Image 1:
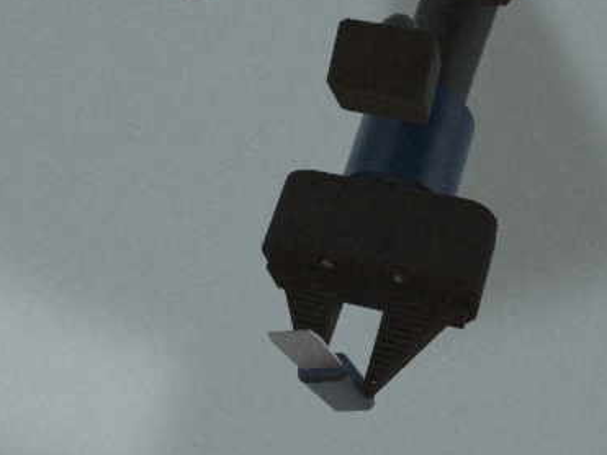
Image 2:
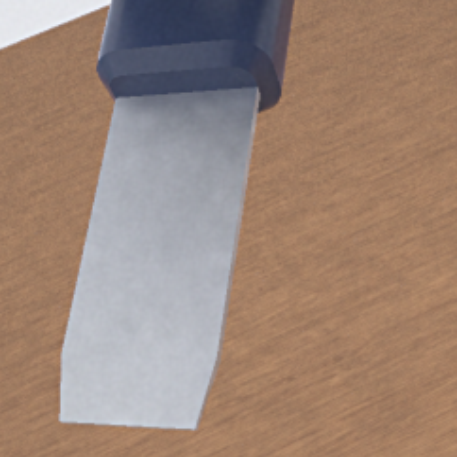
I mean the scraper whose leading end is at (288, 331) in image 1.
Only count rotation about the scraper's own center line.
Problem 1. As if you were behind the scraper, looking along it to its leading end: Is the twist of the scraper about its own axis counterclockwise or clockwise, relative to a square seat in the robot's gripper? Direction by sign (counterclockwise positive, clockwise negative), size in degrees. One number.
-15.5
